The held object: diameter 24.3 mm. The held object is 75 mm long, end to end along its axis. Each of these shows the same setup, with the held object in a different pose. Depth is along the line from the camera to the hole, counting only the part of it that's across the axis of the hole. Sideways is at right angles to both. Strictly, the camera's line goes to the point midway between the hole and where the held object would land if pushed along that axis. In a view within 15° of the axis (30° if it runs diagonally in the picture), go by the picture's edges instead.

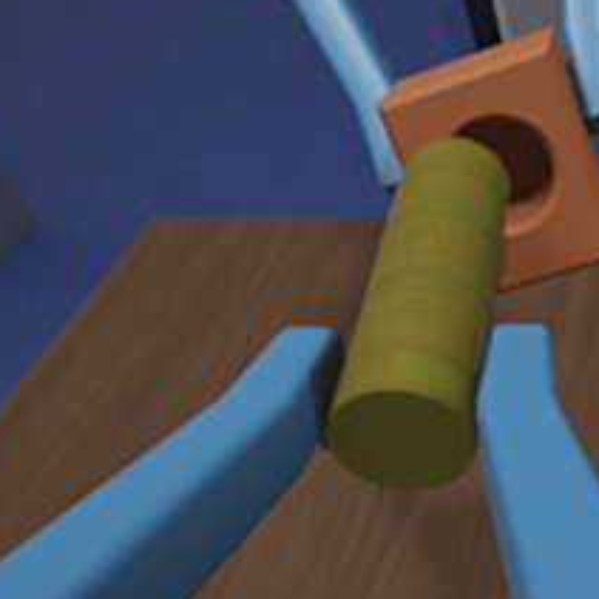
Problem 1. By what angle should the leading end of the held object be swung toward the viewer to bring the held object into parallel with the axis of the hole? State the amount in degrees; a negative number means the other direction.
-16
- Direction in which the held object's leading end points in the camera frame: [0.04, -0.64, 0.77]

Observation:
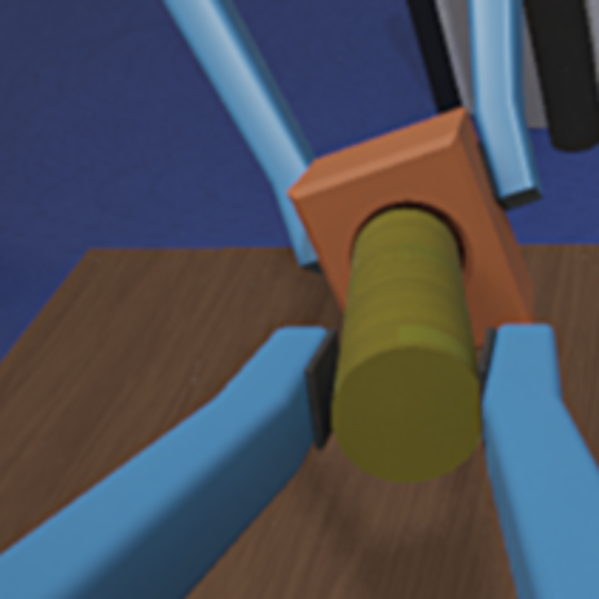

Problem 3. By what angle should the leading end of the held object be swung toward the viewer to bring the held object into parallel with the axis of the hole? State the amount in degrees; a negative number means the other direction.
3

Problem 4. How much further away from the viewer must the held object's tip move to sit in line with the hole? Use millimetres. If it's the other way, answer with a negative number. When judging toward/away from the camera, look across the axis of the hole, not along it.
1.6
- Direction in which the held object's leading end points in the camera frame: [-0.15, -0.36, 0.92]

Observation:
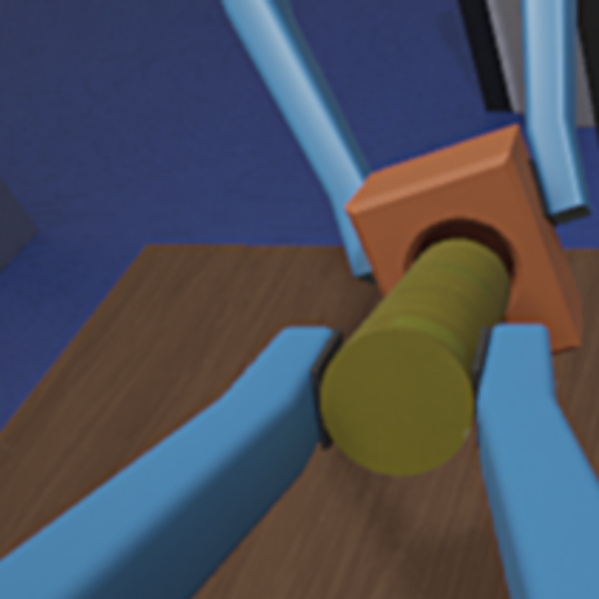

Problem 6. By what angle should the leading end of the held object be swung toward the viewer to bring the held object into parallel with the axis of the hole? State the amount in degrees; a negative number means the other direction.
8

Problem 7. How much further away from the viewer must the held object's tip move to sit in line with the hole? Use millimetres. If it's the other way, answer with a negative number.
-0.2
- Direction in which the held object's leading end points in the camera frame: [0.04, -0.24, 0.97]

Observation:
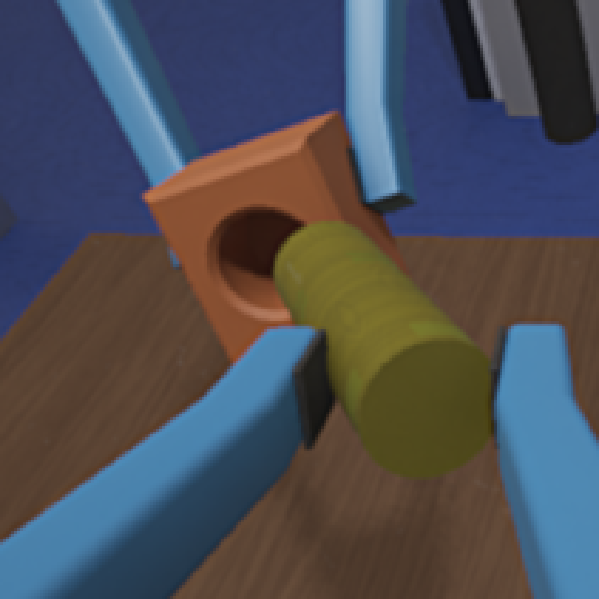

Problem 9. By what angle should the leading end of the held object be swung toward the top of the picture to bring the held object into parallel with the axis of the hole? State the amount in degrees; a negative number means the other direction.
3

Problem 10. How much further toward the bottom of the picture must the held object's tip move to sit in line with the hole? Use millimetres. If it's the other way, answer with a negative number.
2.0
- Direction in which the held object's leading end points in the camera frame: [-0.42, -0.31, 0.85]

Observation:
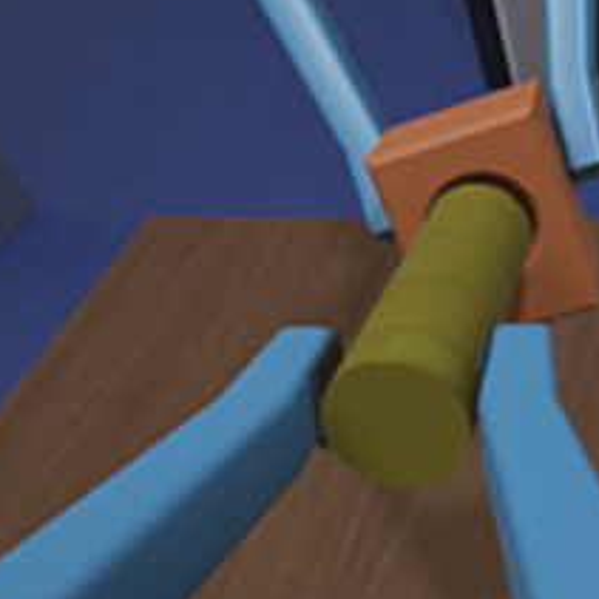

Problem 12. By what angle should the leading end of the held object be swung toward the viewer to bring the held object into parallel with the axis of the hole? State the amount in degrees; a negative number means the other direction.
-5

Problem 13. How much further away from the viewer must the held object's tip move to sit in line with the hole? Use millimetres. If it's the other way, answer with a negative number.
2.3
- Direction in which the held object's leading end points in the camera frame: [0.12, -0.46, 0.88]

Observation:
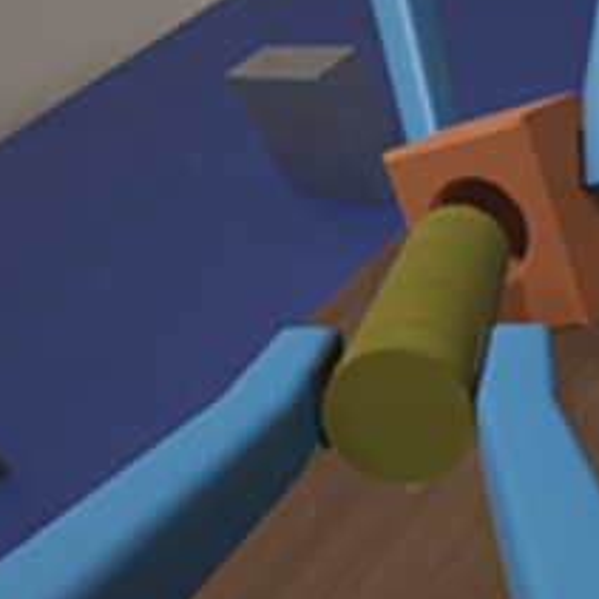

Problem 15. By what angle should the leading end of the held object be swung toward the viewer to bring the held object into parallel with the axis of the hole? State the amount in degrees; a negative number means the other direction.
20

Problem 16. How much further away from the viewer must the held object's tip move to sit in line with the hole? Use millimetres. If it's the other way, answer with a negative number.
1.6
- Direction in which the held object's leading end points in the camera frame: [0.04, -0.38, 0.93]

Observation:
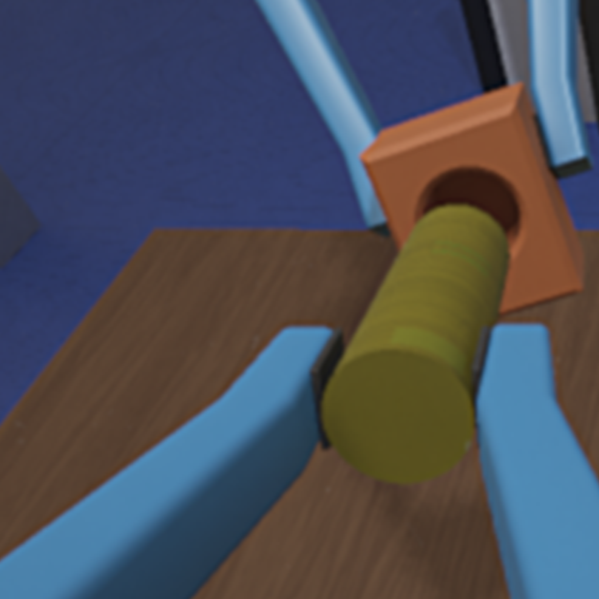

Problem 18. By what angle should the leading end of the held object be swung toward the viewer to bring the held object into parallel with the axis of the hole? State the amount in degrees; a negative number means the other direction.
0

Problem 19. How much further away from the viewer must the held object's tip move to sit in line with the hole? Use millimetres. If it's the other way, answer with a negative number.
0.0
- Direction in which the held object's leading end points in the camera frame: [0.04, -0.38, 0.93]

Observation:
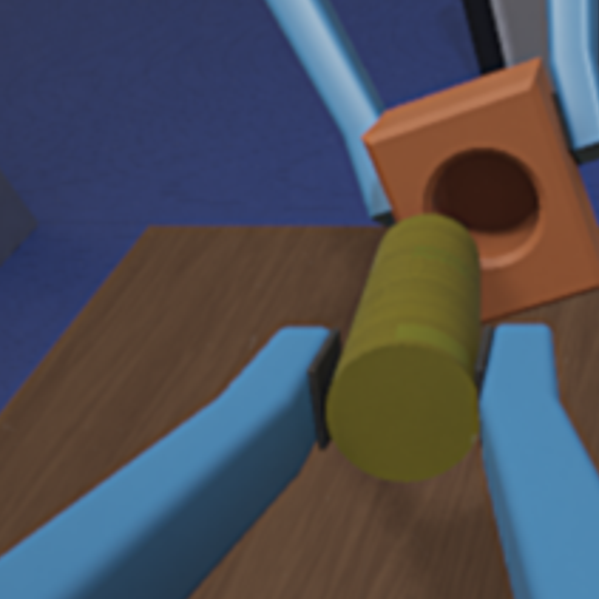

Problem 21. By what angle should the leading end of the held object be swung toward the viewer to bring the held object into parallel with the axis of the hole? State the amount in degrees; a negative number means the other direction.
4

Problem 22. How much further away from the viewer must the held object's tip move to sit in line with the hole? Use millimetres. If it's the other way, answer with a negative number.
-15.8
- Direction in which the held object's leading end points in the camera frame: [-0.06, -0.34, 0.94]
